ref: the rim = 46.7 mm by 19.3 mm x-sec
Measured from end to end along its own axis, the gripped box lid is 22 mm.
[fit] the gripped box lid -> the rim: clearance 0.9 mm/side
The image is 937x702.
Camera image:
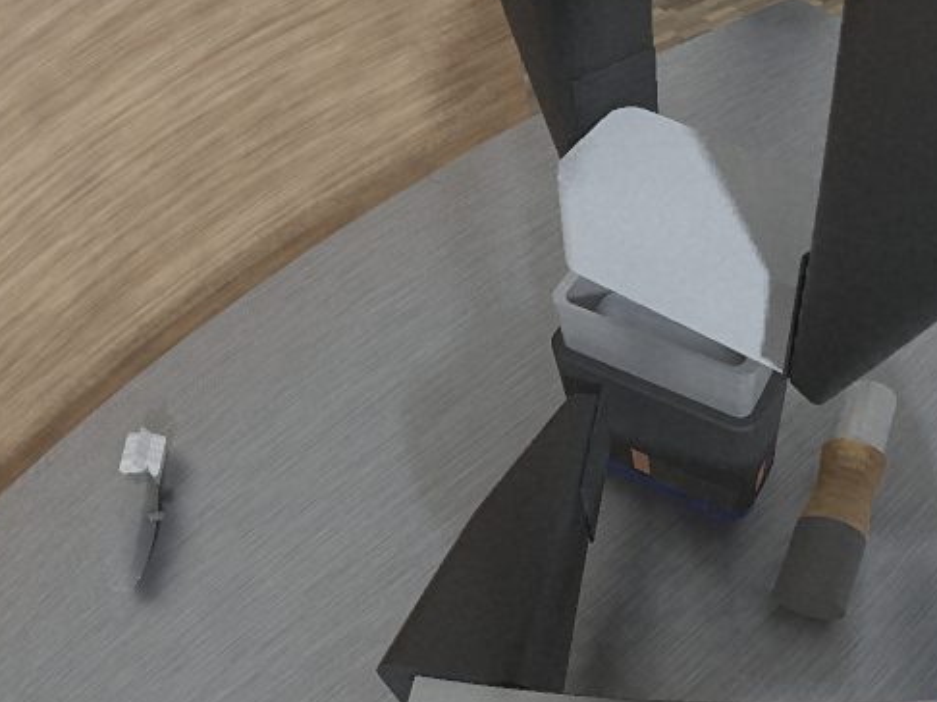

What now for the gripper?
Swing the gripped box lid's rear end 4° to the left and 3° further from the camera, pivoting on its leading end. Twist it 2° anticlockwise, as seen from its rear end. Move the gripped box lid 7.7 mm to the left and 7.0 mm further from the camera. Then push it straight on.

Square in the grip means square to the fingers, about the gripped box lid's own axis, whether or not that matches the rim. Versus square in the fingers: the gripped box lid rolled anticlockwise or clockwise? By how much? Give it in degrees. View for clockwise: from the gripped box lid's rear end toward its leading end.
22° anticlockwise

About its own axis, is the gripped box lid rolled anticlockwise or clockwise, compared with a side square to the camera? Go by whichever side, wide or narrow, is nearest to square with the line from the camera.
clockwise

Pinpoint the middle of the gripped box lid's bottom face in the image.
(705, 277)

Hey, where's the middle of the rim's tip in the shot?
(666, 303)

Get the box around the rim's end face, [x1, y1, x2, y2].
[547, 239, 788, 379]

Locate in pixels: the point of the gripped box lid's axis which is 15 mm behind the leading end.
(712, 221)

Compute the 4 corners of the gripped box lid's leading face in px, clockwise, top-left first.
(621, 188), (852, 292), (804, 385), (555, 263)

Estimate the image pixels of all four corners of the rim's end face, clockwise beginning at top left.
(594, 239), (788, 309), (751, 379), (547, 298)

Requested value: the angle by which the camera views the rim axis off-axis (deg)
40

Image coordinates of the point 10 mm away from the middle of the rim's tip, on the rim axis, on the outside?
(664, 271)

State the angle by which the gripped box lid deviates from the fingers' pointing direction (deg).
5

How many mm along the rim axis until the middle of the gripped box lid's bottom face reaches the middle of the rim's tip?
15.7 mm

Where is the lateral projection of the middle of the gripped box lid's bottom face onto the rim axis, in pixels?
(663, 250)

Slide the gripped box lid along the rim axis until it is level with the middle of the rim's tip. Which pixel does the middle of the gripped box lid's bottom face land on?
(704, 329)

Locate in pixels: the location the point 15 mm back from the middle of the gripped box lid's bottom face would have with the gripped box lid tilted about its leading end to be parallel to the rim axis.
(705, 217)
